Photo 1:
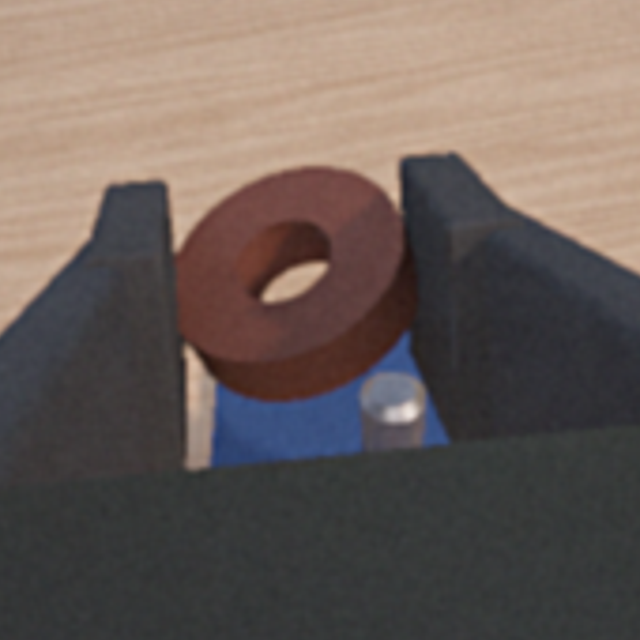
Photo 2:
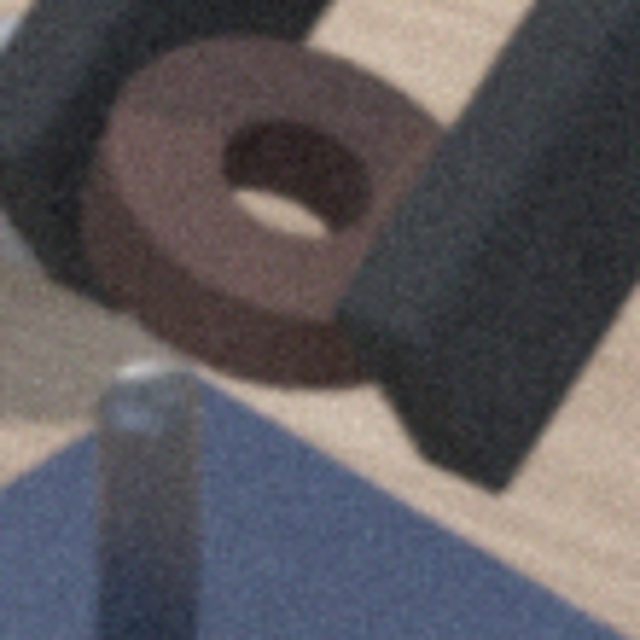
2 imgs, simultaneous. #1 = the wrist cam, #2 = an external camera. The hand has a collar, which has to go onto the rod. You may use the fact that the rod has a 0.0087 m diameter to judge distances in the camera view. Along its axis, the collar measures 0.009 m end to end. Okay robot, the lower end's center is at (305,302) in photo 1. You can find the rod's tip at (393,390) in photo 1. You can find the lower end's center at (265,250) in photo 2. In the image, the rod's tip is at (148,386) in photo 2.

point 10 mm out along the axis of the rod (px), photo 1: (393,339)
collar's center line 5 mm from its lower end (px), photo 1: (292,277)
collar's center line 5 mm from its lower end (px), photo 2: (283,207)
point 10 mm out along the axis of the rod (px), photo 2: (148,289)
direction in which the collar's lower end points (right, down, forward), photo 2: [-0.19, 0.67, 0.72]
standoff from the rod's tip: 0.0188 m
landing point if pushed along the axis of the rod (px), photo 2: (261,436)
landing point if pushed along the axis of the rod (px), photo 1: (310,401)
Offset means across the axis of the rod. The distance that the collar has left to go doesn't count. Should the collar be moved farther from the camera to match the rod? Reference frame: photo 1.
Yes
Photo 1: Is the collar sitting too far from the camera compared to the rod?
No
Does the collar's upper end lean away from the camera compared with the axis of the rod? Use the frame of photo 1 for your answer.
no
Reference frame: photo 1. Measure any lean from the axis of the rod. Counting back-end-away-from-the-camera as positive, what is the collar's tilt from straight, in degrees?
-5 degrees
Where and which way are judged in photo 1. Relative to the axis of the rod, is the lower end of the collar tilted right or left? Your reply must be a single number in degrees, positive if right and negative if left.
17
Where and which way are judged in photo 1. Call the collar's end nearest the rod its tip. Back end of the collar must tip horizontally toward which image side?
Right
